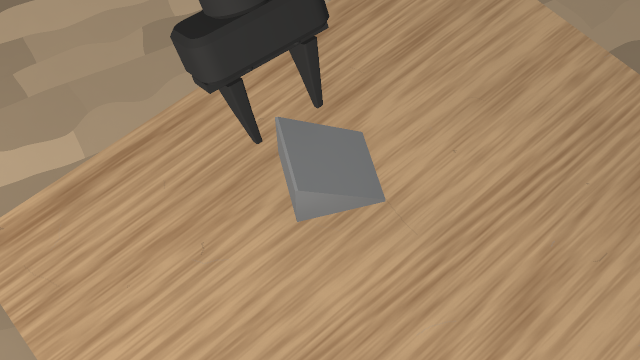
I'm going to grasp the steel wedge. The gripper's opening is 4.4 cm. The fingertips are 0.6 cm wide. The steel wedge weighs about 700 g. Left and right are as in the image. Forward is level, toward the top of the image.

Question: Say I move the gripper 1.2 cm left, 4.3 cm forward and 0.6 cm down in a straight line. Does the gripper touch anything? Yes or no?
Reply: No
